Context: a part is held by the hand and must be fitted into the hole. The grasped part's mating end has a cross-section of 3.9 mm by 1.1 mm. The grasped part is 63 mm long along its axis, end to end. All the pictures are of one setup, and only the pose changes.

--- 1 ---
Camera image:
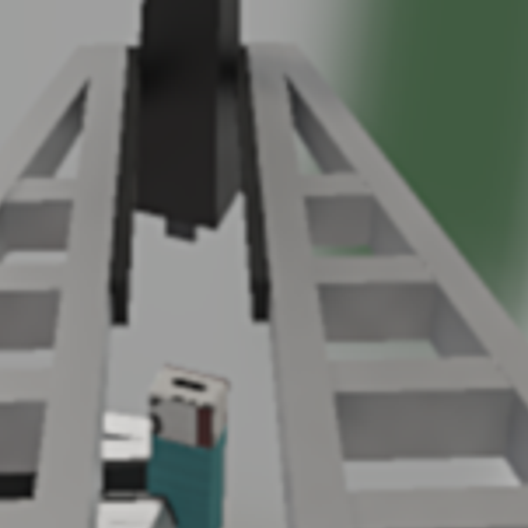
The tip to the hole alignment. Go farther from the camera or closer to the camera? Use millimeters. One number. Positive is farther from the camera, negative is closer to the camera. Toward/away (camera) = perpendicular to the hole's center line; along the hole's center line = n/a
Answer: 0

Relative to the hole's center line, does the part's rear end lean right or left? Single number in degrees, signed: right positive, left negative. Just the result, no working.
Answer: +2

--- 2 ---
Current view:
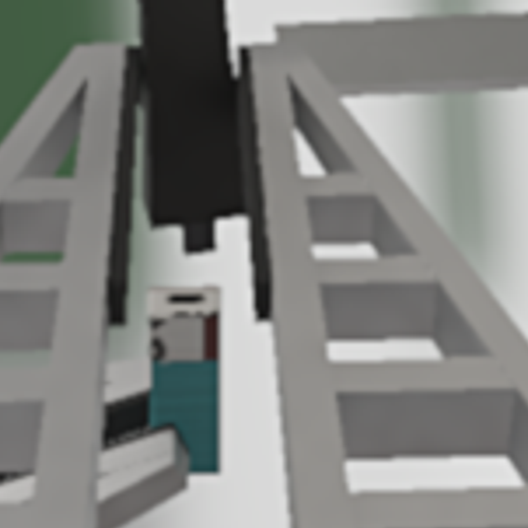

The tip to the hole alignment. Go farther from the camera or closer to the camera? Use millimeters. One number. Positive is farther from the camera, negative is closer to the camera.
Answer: +2

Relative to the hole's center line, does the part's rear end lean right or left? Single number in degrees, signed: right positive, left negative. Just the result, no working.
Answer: -4

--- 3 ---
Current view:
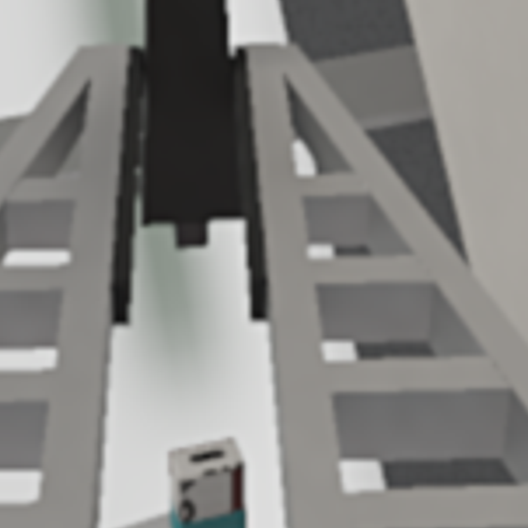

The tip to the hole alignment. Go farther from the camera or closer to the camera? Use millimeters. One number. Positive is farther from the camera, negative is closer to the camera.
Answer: -2

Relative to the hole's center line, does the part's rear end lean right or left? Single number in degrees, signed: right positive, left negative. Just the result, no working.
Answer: 0

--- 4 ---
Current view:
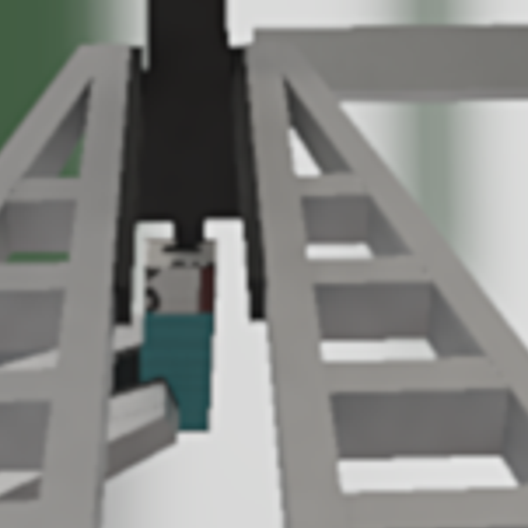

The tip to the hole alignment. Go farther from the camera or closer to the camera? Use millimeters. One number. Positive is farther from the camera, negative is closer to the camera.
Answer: -1

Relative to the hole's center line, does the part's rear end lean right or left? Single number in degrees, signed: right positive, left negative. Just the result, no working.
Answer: -2

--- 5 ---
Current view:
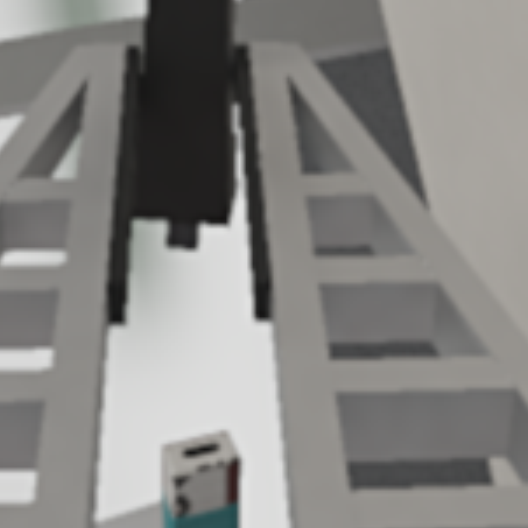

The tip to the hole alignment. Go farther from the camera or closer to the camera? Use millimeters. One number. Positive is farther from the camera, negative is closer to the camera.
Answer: -6

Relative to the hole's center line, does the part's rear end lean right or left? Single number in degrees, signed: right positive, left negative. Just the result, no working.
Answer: +2

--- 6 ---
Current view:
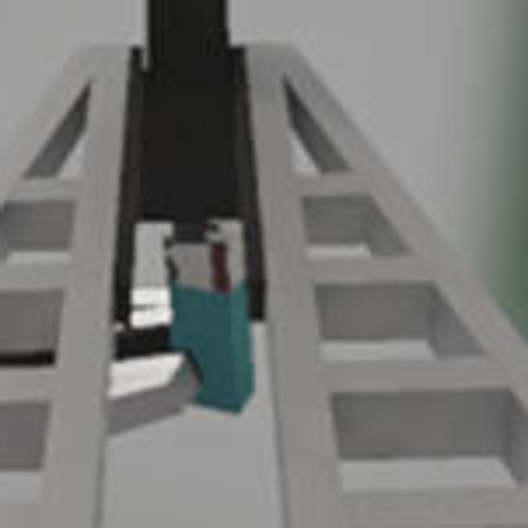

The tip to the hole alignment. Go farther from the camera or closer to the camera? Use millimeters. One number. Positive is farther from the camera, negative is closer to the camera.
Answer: +3

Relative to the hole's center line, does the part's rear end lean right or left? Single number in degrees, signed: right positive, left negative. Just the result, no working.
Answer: +4

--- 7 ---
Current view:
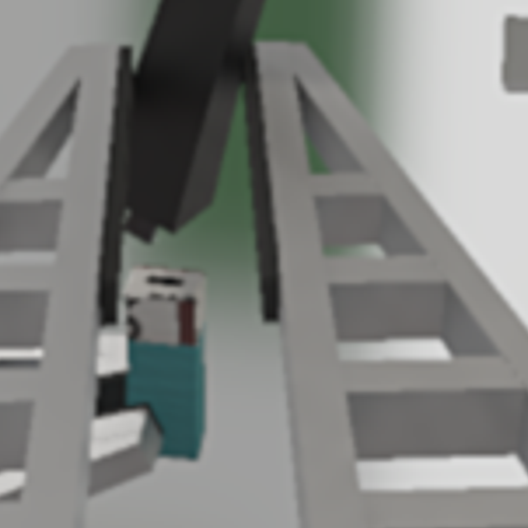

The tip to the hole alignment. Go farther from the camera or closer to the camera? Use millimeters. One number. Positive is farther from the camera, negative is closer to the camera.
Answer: -1

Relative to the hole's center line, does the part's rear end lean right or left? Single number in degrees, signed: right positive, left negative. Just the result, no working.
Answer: +17

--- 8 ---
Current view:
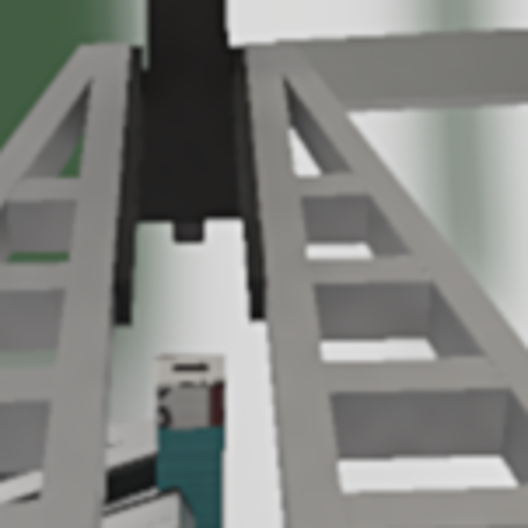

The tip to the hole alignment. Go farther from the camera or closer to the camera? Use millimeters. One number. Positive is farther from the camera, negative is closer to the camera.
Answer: 0

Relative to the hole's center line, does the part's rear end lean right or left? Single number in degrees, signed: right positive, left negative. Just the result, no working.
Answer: 0
